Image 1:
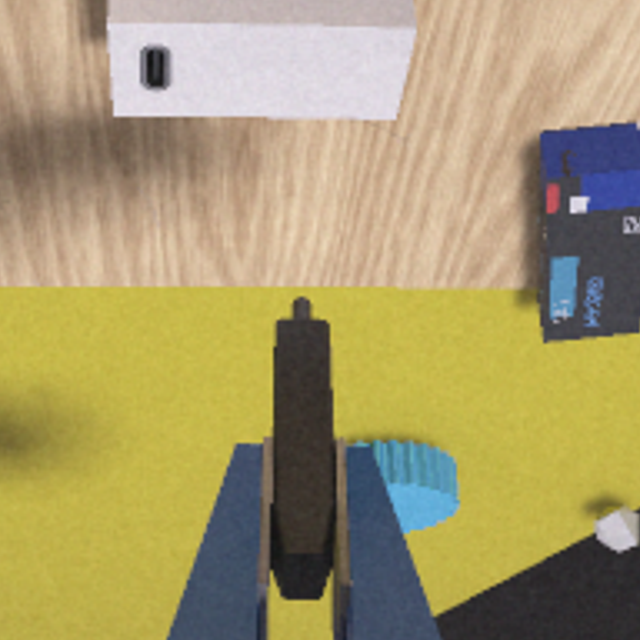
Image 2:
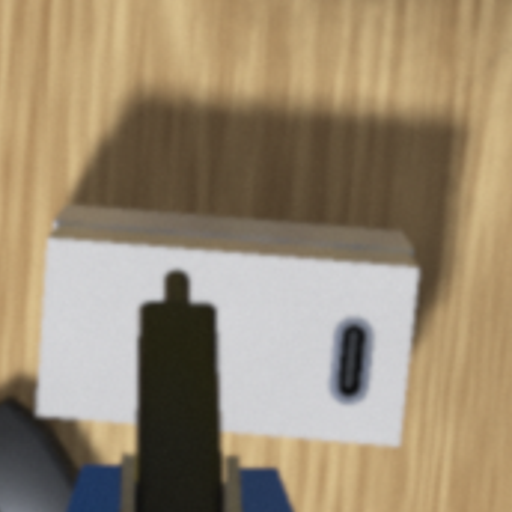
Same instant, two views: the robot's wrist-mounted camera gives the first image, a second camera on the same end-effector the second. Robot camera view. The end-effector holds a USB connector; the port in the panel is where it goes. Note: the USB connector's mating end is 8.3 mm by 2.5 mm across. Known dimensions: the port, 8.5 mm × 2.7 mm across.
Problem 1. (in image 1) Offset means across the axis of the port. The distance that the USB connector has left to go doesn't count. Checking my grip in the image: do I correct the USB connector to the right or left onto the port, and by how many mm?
Left, 19.6 mm
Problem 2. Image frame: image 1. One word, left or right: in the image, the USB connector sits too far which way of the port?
right
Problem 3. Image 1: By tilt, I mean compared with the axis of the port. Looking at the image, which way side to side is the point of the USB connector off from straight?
Right
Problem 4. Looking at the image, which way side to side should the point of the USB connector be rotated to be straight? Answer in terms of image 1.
Left
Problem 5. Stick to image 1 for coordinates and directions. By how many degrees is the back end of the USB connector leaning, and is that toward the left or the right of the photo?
3°, toward the left.
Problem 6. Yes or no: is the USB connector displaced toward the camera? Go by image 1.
No
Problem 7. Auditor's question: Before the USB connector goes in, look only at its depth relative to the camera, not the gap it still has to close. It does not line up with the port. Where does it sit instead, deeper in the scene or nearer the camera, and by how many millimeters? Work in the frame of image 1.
Deeper in the scene, 12.1 mm
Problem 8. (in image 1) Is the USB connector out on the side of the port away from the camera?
Yes
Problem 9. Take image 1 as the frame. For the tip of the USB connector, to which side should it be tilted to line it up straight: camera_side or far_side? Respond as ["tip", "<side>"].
["tip", "camera_side"]
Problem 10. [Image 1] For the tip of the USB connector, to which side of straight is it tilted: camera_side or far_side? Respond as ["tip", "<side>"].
["tip", "far_side"]
